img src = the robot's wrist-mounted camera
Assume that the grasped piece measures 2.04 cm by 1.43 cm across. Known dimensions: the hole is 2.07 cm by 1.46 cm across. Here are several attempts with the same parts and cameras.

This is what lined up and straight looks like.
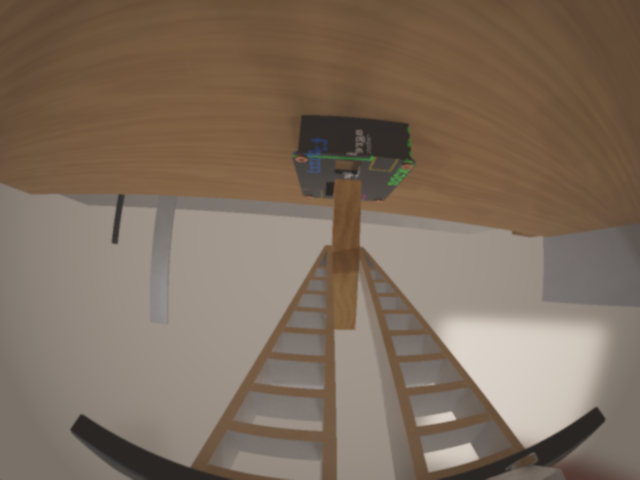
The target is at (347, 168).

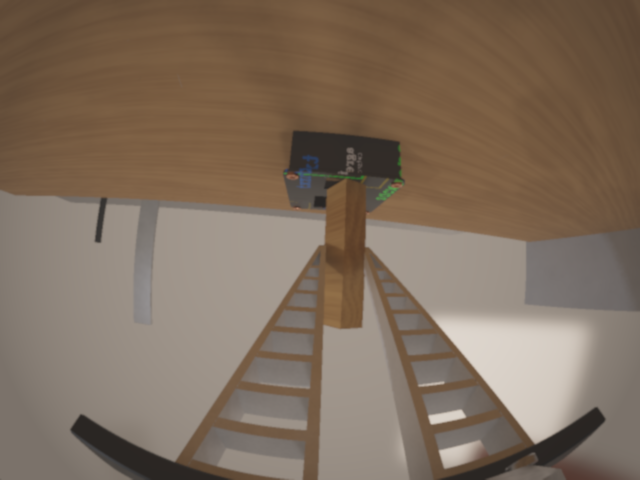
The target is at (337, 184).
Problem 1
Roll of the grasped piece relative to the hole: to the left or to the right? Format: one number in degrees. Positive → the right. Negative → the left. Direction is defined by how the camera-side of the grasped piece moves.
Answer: 26

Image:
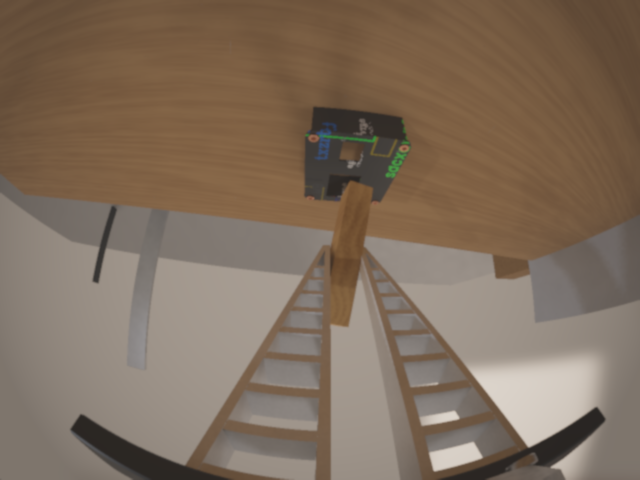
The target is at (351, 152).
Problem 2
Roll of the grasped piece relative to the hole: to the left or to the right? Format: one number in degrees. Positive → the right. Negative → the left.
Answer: 7
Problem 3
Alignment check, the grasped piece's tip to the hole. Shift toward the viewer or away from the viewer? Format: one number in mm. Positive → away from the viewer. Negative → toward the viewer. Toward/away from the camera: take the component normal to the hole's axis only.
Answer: -2

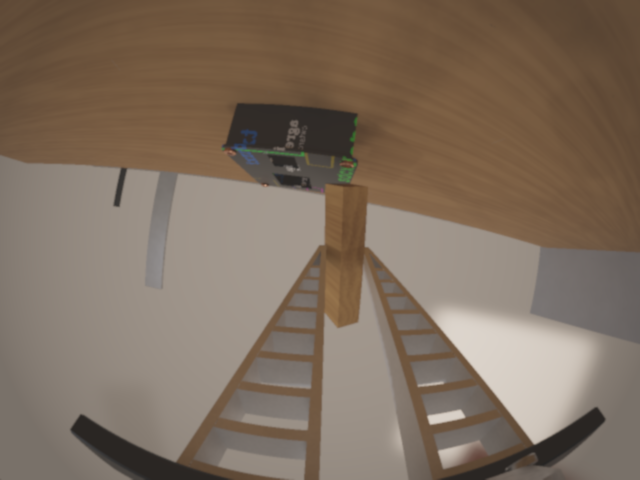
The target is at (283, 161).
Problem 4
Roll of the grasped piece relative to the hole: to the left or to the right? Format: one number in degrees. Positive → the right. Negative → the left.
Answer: 26
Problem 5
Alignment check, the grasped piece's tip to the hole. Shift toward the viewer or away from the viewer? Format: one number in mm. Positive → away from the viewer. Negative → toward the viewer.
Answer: 3

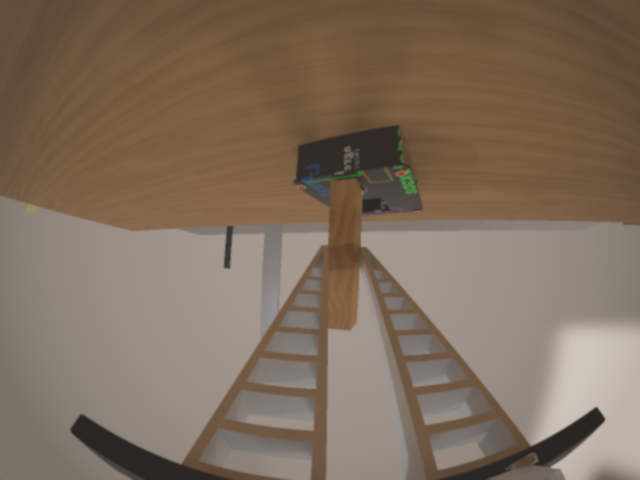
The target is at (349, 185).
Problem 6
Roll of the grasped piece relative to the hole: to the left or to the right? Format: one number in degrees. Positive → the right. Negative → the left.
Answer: 9
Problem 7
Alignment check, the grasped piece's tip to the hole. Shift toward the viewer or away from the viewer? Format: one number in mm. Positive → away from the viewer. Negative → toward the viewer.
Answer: 4
